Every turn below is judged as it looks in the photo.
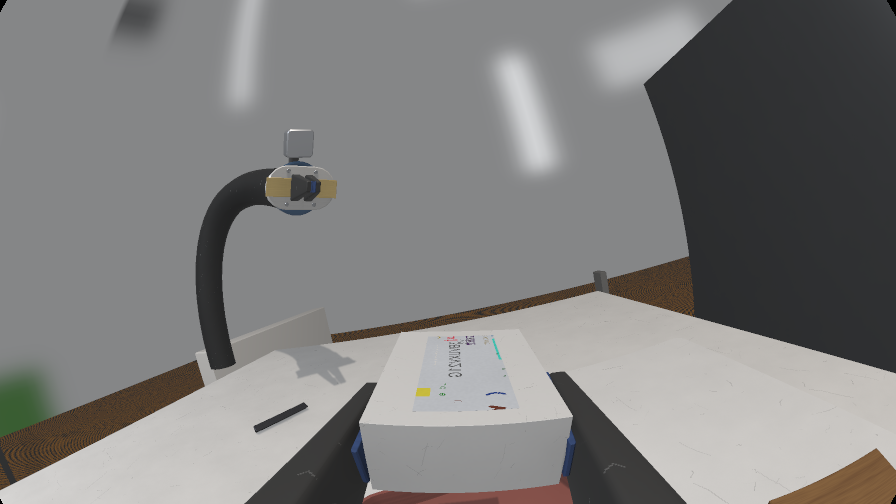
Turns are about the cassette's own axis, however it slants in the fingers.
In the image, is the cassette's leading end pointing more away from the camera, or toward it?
away

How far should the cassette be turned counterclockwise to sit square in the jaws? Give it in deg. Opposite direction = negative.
4

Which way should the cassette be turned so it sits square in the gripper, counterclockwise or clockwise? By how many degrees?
4 deg counterclockwise
